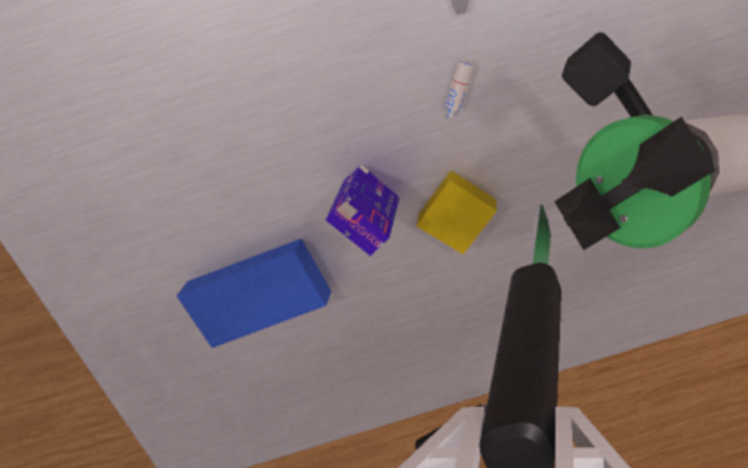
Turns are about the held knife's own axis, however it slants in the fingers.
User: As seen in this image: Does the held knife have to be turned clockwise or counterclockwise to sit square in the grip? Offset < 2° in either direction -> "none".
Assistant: Clockwise
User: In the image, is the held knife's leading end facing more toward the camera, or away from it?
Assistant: Away
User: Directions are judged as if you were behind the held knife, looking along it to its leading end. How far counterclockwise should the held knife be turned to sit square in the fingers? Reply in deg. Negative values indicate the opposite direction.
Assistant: -18
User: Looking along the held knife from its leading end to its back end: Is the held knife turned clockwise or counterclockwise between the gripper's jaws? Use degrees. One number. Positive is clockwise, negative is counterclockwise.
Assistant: 18
